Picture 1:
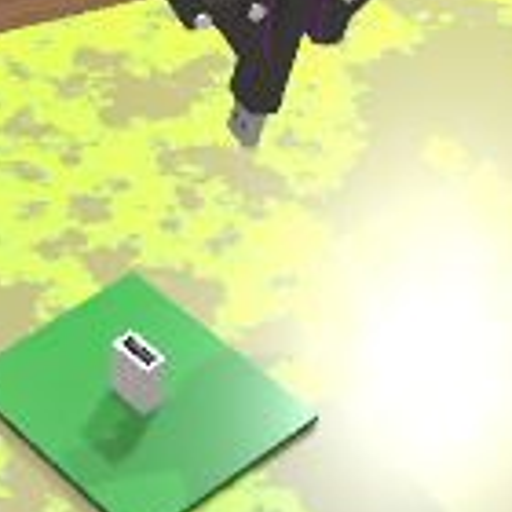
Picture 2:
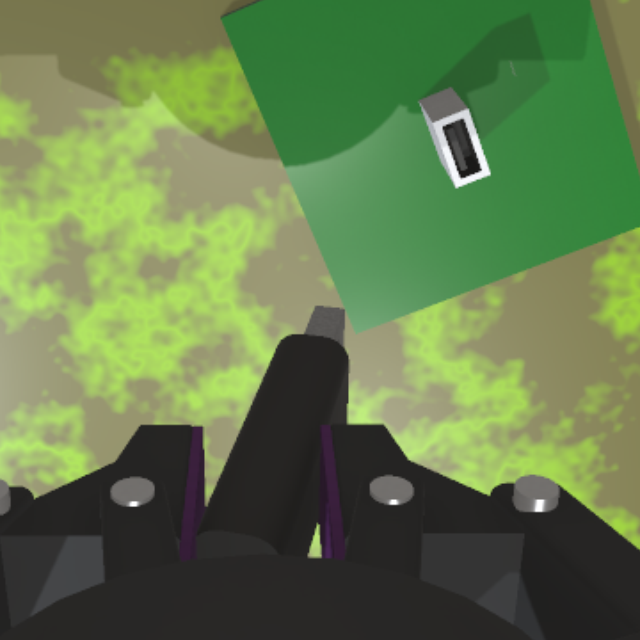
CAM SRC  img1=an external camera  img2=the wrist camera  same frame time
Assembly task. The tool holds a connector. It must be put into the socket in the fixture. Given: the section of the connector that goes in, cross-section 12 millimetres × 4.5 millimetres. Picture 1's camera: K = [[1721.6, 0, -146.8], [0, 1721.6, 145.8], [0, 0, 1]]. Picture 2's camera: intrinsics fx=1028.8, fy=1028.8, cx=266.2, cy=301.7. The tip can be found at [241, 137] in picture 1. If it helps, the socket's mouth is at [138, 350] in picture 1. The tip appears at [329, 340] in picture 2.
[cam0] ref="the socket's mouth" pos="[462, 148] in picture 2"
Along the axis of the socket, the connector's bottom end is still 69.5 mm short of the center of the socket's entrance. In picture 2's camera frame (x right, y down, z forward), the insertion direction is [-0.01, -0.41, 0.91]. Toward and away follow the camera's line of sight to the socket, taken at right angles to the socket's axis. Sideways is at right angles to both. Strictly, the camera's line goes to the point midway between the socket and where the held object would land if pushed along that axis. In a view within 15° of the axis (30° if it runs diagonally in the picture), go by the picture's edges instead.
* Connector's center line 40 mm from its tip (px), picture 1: [279, 13]
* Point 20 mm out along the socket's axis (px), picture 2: [481, 177]
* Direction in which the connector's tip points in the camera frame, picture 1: [-0.16, 0.86, 0.49]

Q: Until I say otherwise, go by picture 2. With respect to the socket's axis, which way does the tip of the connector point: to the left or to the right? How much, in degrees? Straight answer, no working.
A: Right, 16°

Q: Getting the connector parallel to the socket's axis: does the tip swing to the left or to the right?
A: Left
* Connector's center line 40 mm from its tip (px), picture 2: [263, 520]
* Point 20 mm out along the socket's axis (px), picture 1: [141, 305]
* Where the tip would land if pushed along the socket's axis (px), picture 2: [309, 196]
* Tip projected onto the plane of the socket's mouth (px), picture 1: [222, 306]
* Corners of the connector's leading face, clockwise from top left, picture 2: [315, 304], [345, 307], [343, 374], [314, 371]

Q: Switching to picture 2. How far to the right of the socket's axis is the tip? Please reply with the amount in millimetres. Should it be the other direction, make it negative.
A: -33

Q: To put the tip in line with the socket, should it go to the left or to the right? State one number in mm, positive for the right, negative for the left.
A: +33
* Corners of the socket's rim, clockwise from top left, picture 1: [119, 343], [130, 335], [158, 358], [147, 365]

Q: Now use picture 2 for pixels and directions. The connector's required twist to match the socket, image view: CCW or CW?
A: CCW

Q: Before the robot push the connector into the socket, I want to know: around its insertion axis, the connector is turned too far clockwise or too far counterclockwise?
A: Too far clockwise

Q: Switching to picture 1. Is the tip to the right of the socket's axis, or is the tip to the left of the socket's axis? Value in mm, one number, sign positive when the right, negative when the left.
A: +24

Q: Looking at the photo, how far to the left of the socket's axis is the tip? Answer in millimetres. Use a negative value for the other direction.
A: -24

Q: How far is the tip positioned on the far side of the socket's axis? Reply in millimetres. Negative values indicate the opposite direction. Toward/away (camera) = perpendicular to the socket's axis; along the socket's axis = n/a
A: +23

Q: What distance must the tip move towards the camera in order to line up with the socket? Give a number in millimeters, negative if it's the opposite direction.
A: +23
